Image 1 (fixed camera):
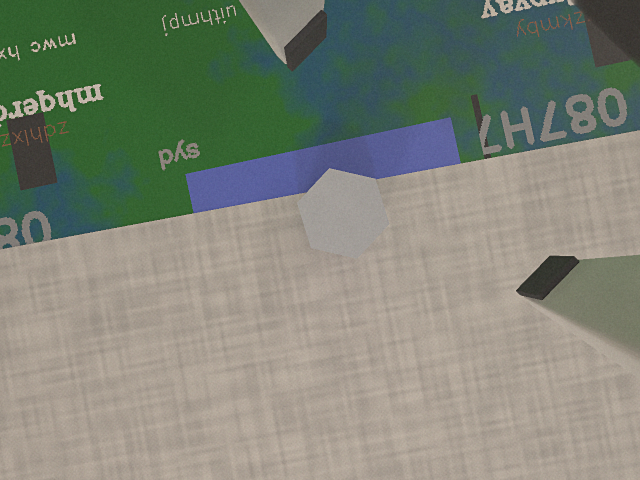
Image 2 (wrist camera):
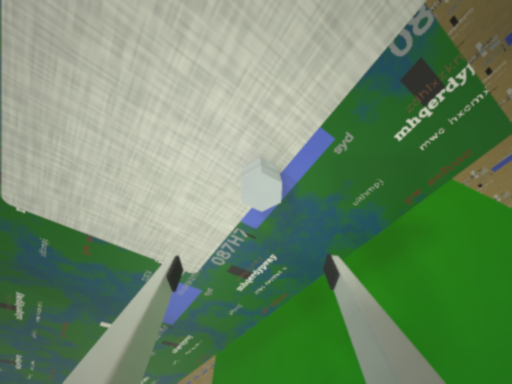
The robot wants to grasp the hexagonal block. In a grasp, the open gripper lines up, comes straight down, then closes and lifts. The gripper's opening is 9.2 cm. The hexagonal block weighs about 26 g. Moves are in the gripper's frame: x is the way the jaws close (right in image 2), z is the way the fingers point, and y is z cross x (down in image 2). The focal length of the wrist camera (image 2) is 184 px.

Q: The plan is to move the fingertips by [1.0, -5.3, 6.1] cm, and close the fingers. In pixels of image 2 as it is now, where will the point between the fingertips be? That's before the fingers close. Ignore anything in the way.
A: [265, 151]

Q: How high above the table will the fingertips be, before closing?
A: 1.9 cm

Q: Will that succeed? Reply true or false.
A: false

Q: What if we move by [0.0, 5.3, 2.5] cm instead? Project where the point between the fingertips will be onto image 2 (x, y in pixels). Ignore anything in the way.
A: [253, 277]

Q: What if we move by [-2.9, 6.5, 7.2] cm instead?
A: [228, 247]

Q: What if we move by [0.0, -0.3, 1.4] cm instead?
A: [253, 241]
